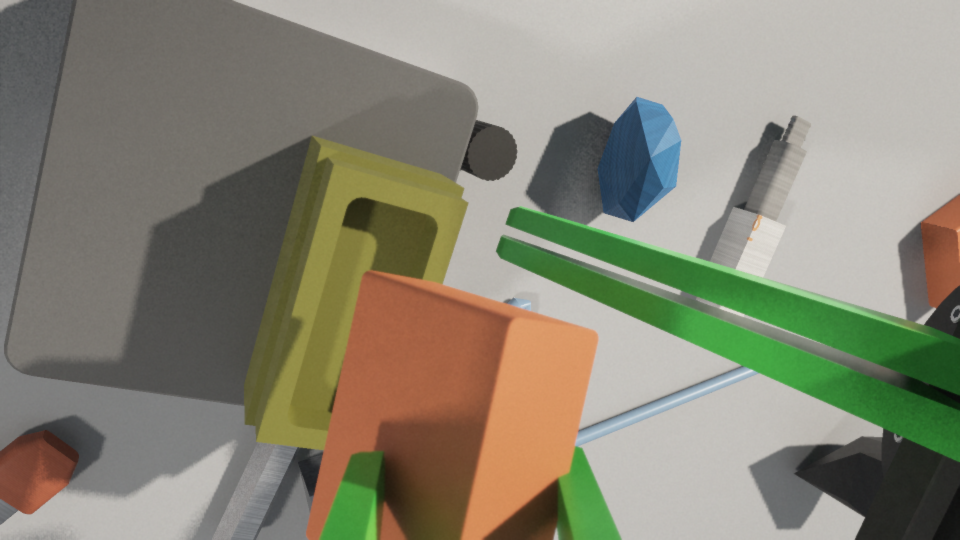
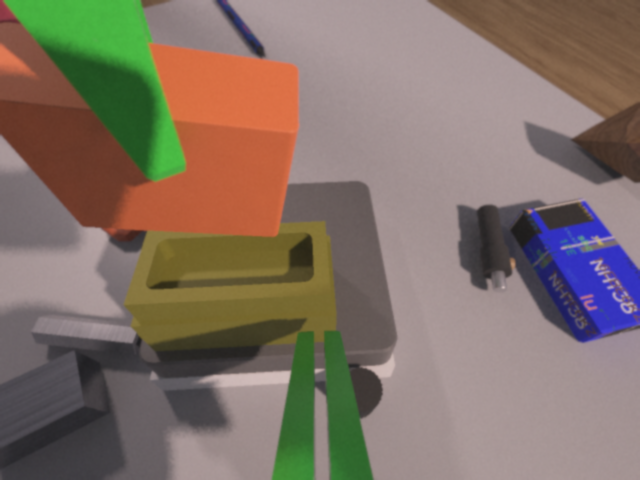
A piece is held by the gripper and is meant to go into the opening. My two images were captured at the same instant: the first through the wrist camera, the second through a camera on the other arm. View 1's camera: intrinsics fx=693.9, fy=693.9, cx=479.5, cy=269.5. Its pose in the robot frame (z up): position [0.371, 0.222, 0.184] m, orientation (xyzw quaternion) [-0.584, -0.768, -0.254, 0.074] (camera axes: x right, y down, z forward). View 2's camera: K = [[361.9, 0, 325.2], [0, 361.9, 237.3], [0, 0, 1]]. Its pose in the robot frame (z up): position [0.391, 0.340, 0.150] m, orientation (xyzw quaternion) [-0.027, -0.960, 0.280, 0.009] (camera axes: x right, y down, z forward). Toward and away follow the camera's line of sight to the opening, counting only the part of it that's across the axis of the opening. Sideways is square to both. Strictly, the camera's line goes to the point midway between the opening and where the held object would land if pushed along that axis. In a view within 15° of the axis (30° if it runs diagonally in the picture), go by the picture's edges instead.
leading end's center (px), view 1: [374, 407]
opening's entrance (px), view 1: [362, 322]
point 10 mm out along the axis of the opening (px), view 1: [369, 338]
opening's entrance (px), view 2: [232, 259]
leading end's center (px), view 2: [187, 204]
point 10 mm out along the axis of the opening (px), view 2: [226, 241]
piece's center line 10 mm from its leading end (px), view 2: [182, 185]
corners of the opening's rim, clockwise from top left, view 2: [158, 239], [312, 232], [314, 281], [143, 290]
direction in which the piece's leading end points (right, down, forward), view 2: [-0.20, 0.42, 0.89]
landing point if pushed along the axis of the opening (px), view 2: [211, 260]
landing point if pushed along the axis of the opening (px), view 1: [353, 351]
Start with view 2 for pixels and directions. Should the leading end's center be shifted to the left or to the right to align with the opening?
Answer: right
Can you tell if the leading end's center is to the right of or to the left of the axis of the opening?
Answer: left
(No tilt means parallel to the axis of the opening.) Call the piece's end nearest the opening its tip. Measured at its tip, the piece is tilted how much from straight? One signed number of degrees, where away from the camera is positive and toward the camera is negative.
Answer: +17°
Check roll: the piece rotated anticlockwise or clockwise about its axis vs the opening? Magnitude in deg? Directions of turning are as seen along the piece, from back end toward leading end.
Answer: 0°
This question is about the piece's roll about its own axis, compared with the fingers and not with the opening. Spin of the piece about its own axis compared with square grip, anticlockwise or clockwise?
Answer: clockwise
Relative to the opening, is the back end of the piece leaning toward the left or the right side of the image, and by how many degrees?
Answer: Toward the right side, 5 degrees
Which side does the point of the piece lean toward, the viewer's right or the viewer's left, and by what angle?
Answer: The viewer's left, 5°
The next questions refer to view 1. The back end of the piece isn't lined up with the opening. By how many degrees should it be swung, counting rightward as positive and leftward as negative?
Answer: -18°
